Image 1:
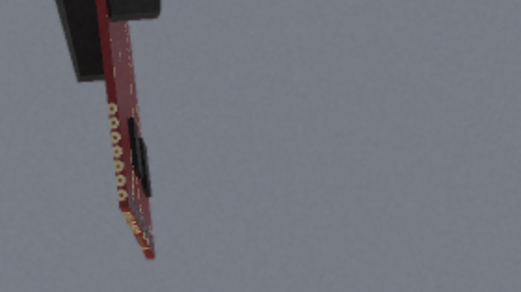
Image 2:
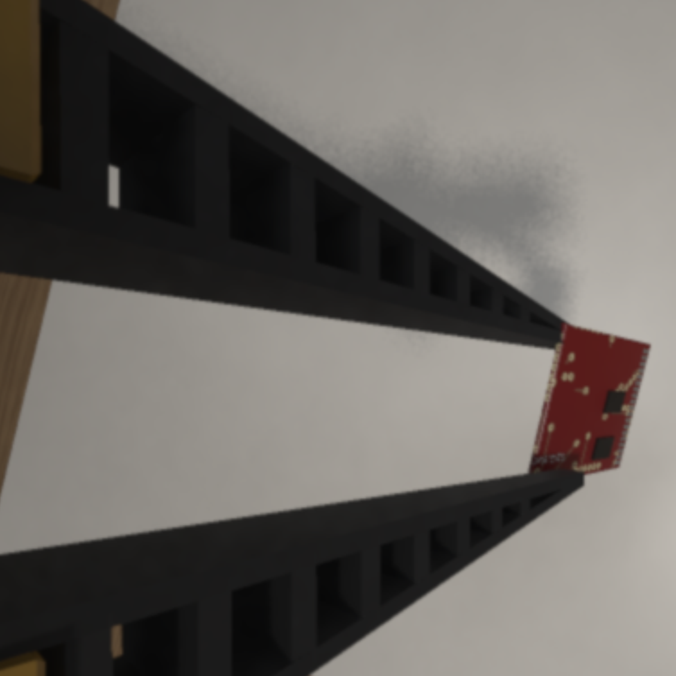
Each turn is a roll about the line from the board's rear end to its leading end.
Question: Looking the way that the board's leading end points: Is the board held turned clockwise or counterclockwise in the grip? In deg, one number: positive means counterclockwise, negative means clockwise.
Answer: -16
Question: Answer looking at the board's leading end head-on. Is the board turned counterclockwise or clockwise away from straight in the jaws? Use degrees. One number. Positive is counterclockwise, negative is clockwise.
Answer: 16
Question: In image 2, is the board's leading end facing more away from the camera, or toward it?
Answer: Away
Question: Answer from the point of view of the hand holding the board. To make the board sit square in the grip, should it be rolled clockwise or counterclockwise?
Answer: Counterclockwise
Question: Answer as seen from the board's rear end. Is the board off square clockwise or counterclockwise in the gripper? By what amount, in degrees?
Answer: 16° clockwise
